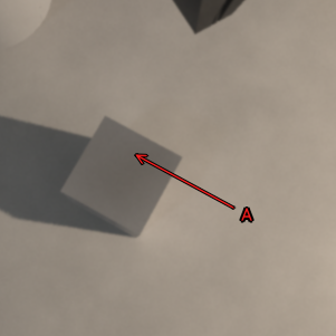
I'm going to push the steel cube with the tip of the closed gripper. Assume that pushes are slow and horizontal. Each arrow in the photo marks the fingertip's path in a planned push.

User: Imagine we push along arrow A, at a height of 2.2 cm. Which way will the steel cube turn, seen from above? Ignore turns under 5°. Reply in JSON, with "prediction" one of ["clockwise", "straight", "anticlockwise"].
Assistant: {"prediction": "anticlockwise"}
